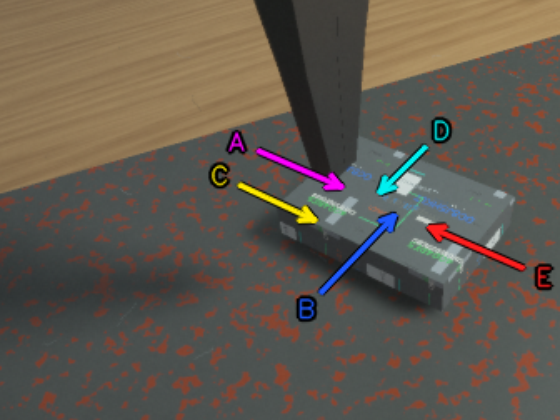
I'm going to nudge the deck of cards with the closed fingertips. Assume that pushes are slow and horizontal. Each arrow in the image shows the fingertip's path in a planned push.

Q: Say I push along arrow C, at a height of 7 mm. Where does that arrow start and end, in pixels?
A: From (240, 185) to (314, 219)

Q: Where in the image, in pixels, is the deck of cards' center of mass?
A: (395, 215)

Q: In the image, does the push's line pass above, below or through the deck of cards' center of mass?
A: Below it

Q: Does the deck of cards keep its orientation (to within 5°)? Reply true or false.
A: false
